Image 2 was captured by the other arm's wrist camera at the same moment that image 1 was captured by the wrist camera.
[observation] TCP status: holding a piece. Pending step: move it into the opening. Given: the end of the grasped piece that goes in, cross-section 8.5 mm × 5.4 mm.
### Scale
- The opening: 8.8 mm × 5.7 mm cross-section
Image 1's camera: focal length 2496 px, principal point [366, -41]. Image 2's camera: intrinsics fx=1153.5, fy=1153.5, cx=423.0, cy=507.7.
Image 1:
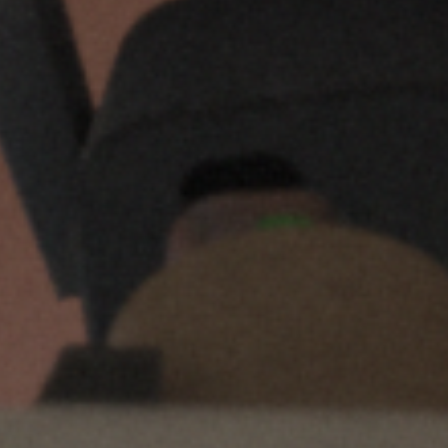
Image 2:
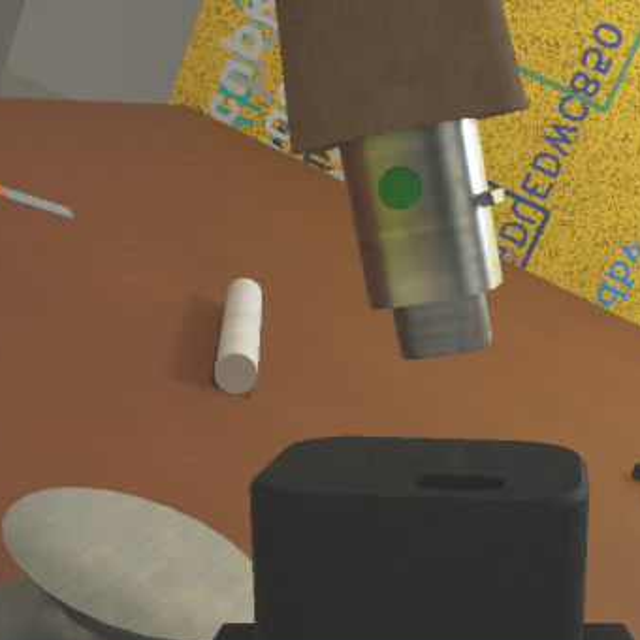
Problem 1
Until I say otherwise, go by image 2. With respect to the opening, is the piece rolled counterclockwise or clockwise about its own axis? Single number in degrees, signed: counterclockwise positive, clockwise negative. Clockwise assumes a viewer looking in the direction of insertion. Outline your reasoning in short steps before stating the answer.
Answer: Across its tip, its midline runs from [405, 356] to [489, 345]
Matched to the opening, that would run from [404, 358] to [490, 343]
So it's rolled about 8° clockwise
Answer: -8

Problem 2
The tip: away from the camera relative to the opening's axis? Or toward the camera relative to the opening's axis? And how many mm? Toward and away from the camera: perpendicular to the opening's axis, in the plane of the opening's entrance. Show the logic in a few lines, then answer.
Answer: Image 2: tip at [446, 351], opening at [459, 482]
Image 1: tip at [249, 249], opening at [242, 195]
Let g be the gap along the axis, d the offset away from image 2's camera, and s the offset to the right in image 2
s ≈ -1.3 mm
In image 2 it looks 11.8 mm out along the axis: 0.97 g + 0.25 d = 11.8
In image 1 it looks 3.3 mm out along the axis: 0.35 g + 0.88 d + 0.33 s = 3.3
Solving: g = 12.3 mm, d = -0.7 mm
Answer: Toward, 0.7 mm

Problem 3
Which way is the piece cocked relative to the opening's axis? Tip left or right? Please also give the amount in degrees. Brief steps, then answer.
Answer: Tip at [446, 351]
20 mm back along its center line: [406, 121]
If it were straight, that would be at [449, 117]
The difference has a component of 43.0 px left
At about 11.69 px/mm, that's 43.0 / 11.69 = 3.7 mm
Its tail end leans asin(3.7 / 20) = 11° that way, so its tip points right
Answer: Right, 11°

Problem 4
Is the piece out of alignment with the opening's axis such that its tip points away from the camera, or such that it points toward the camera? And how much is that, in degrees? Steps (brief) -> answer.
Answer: If it were straight, the piece would be seen about 82° from end-on
It's seen about 81° from end-on
Its tail end leans 82 - 81 = 1° toward the camera, so its tip points away from the camera
Answer: Away, 1°
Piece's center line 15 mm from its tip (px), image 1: [284, 331]
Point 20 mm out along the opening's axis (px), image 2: [461, 264]
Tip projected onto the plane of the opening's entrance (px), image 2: [445, 484]
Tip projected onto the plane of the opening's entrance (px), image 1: [258, 182]
